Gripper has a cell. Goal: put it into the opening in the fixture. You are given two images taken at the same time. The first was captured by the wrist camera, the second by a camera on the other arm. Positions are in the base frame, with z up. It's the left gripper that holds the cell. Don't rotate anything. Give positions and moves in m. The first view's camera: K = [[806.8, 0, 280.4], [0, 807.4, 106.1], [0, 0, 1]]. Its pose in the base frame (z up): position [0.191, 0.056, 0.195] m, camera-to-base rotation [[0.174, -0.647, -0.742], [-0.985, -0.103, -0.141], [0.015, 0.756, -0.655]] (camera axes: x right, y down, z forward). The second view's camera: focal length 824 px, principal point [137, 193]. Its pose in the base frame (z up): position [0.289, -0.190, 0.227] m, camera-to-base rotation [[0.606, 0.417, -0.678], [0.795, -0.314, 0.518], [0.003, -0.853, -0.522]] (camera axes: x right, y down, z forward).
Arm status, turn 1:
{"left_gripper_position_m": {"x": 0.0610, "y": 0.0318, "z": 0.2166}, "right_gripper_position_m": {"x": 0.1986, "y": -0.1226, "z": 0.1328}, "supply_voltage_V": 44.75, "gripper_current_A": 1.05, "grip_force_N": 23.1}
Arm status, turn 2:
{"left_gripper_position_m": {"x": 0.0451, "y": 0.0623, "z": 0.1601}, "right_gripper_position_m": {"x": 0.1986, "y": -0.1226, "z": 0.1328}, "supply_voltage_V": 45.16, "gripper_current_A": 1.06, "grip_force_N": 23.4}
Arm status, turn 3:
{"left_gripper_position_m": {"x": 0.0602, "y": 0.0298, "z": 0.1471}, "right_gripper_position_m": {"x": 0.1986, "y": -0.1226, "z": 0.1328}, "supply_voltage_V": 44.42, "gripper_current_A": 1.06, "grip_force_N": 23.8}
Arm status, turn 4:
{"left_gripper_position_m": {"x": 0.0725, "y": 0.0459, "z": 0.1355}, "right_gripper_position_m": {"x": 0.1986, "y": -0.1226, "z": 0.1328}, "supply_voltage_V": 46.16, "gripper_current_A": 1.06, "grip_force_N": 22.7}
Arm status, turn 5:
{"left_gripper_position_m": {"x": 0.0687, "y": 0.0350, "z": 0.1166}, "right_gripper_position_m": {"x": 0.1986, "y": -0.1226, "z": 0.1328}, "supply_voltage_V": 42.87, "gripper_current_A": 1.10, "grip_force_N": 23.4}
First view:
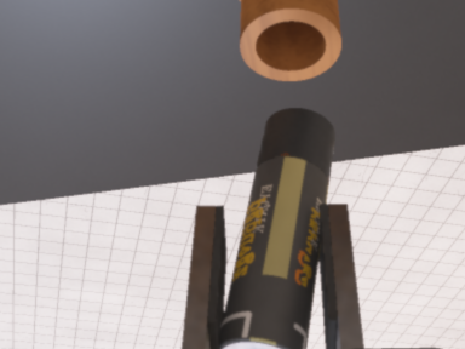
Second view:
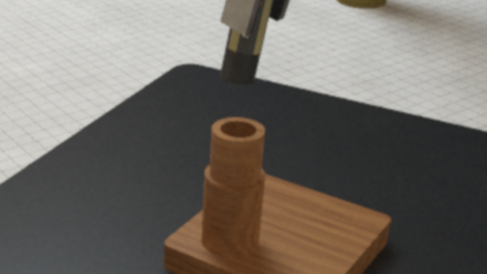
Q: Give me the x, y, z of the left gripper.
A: {"x": 0.0687, "y": 0.0350, "z": 0.1166}

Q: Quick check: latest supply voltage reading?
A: 42.87 V

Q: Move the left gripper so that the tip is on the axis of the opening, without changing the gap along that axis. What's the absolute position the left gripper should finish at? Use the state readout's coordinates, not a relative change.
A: {"x": 0.0701, "y": 0.0367, "z": 0.1166}
